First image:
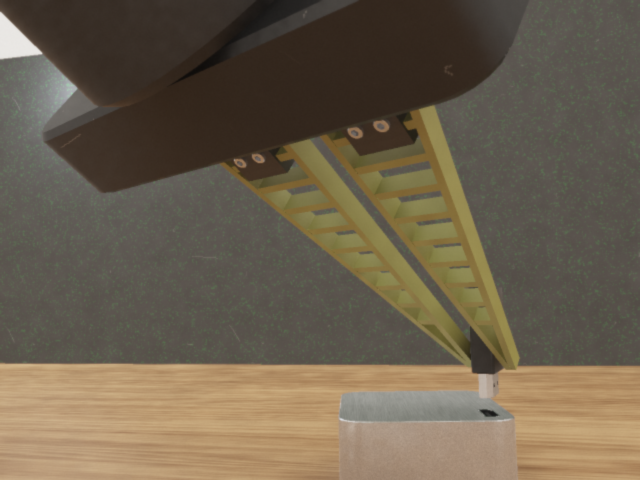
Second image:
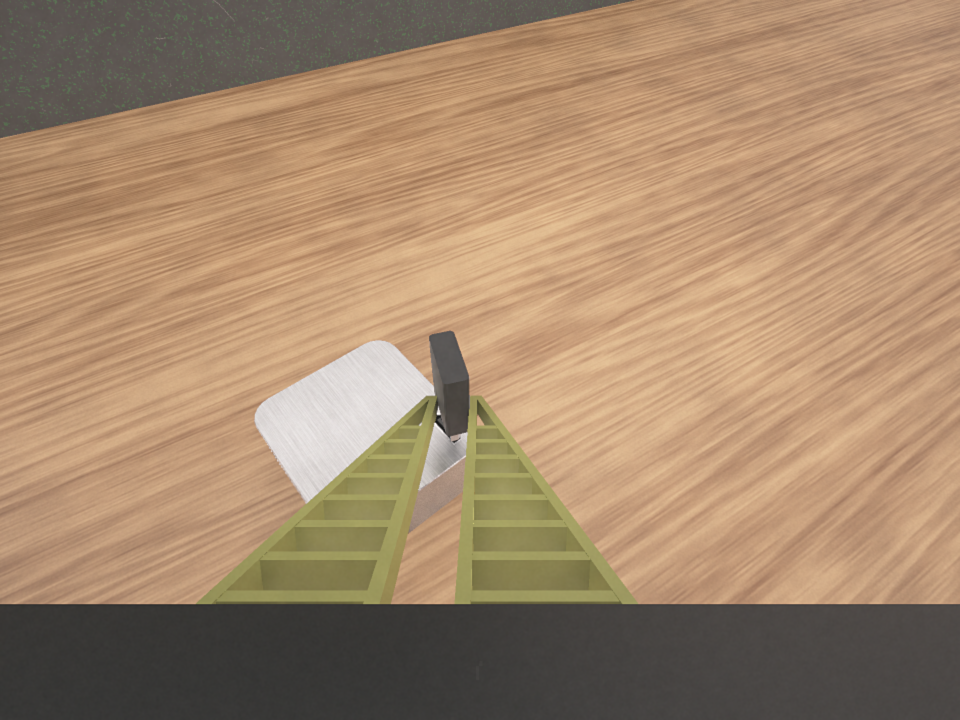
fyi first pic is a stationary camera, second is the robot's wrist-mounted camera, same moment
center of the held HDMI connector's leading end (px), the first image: [490, 395]
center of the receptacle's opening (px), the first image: [489, 413]
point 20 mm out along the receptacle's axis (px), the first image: [486, 358]
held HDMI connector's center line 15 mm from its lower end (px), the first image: [488, 354]
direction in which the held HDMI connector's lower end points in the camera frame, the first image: [0.02, 1.00, -0.08]
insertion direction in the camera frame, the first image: [0.02, 1.00, -0.09]
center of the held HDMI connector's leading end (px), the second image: [452, 424]
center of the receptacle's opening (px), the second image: [447, 427]
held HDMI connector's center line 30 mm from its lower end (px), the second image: [449, 374]
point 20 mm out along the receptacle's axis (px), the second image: [444, 396]
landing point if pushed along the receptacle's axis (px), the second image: [453, 434]
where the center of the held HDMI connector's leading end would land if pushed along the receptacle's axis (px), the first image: [490, 415]

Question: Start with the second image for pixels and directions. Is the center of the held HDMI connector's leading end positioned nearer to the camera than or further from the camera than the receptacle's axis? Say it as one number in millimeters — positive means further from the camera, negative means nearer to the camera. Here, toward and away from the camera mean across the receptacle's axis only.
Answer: -3.2

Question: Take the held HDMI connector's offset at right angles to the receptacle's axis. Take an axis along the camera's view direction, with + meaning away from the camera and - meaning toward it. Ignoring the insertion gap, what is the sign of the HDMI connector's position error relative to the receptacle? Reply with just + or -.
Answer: -

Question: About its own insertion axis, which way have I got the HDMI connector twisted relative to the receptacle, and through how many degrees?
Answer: Clockwise, through 24 degrees.

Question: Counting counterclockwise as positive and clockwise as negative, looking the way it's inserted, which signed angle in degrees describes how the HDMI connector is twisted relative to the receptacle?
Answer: -24°

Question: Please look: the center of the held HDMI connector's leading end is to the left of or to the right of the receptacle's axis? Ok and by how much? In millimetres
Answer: right, 2.0 mm

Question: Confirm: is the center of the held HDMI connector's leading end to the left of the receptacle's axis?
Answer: no

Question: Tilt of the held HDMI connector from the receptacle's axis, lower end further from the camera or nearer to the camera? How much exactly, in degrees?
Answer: 0°

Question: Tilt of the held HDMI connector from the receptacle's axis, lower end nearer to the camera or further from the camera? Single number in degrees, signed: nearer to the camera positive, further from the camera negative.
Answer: 0

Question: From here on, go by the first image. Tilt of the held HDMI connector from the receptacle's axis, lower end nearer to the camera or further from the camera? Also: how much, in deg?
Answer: further, 1°
